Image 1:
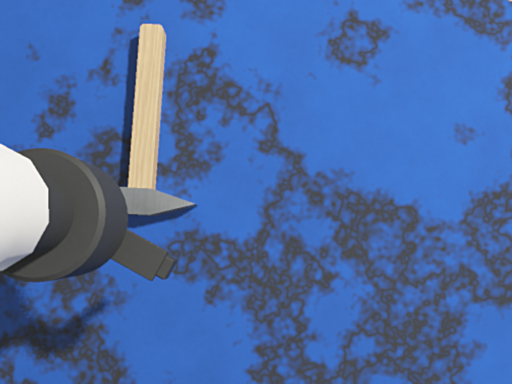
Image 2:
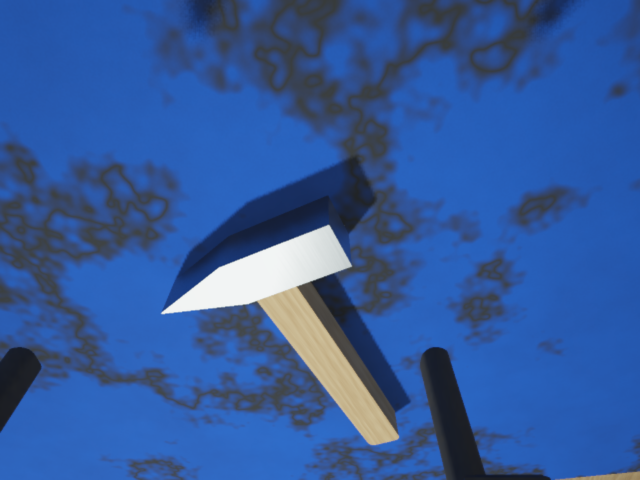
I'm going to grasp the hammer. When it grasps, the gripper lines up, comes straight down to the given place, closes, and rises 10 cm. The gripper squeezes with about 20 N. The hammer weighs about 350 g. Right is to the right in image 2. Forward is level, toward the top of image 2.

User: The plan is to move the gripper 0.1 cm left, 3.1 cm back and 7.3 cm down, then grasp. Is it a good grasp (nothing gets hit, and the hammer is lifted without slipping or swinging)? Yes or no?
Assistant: Yes

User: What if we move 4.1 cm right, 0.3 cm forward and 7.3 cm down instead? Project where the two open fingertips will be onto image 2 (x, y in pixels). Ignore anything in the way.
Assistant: (228, 210) and (483, 210)

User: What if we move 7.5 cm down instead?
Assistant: (135, 213) and (385, 213)

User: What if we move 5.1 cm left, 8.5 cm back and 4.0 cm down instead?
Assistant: (48, 402) and (271, 402)

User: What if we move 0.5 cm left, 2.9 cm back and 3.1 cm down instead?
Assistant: (100, 340) and (380, 340)
